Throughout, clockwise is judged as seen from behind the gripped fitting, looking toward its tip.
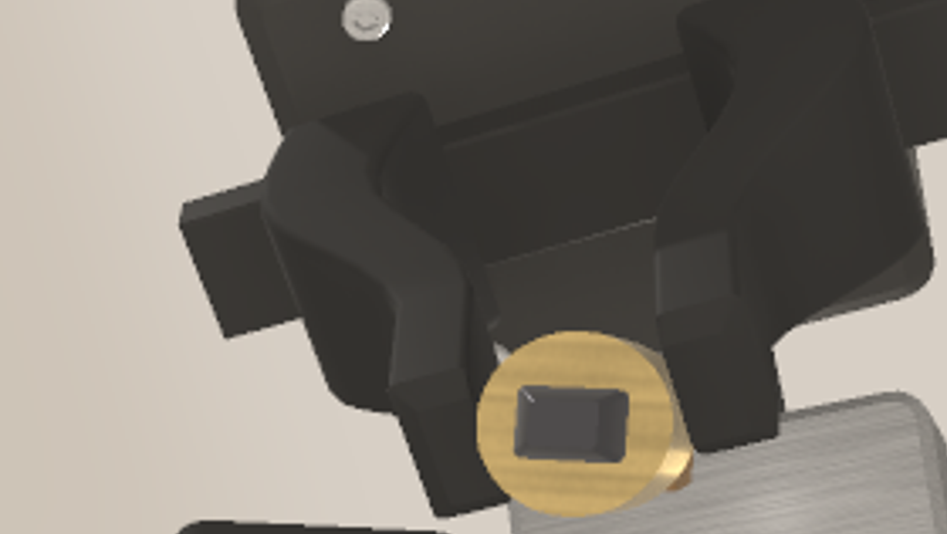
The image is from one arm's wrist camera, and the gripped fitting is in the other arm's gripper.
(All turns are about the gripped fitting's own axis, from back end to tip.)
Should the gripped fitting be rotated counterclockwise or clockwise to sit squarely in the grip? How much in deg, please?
clockwise, 18 degrees
